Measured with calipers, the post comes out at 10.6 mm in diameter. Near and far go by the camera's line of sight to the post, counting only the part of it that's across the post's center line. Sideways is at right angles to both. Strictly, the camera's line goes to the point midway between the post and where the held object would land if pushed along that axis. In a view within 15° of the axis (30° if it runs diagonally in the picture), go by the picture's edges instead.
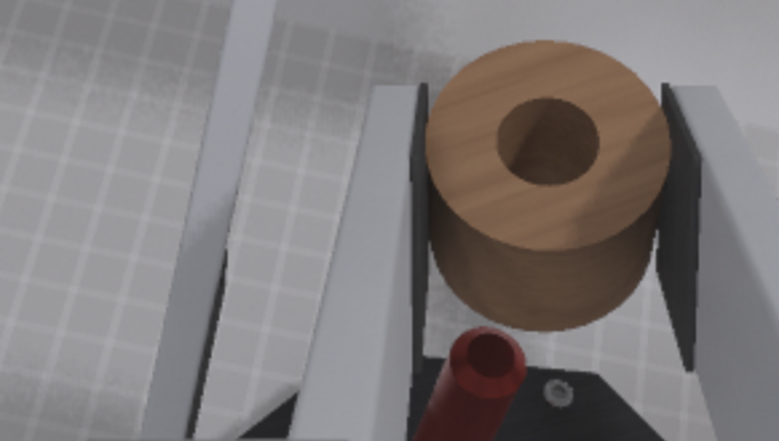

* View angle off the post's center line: 29 degrees
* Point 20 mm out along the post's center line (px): (524, 284)
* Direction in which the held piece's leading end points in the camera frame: [0.00, 0.53, 0.85]
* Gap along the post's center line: 30.4 mm
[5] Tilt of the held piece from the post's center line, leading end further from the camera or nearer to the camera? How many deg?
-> Further, 7 degrees
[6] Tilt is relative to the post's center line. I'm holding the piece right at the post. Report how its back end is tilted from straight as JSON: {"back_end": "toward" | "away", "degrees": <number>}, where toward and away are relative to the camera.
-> {"back_end": "toward", "degrees": 7}
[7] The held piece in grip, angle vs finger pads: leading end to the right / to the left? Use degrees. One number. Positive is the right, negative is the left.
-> 0
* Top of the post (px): (490, 355)
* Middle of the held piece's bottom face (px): (541, 231)
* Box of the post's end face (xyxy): [466, 333, 515, 378]
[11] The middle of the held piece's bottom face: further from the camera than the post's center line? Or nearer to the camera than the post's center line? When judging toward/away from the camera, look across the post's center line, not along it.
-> Further
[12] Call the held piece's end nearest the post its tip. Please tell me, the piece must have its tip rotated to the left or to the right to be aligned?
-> To the left.
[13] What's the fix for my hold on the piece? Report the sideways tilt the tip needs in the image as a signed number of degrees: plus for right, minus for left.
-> -10°
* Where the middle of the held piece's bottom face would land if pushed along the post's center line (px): (489, 344)
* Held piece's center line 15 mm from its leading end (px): (546, 167)
